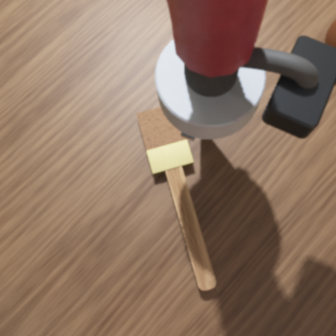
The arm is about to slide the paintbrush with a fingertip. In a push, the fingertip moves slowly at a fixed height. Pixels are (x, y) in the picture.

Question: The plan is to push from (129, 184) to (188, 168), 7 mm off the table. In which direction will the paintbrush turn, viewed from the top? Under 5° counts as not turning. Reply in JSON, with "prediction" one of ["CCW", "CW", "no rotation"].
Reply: {"prediction": "CW"}
